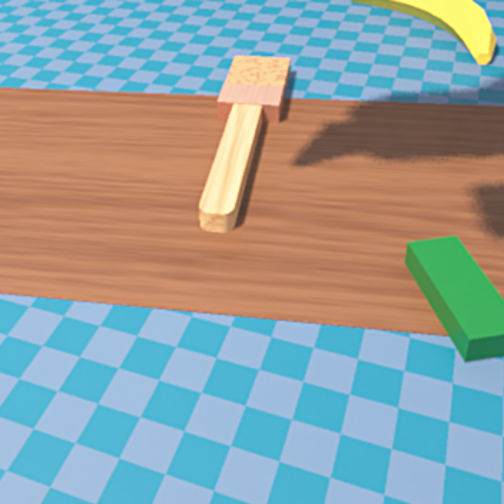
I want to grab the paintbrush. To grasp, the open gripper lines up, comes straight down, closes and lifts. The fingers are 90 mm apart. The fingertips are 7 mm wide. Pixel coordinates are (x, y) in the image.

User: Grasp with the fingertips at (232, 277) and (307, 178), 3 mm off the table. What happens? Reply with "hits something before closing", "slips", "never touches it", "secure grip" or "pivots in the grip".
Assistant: never touches it
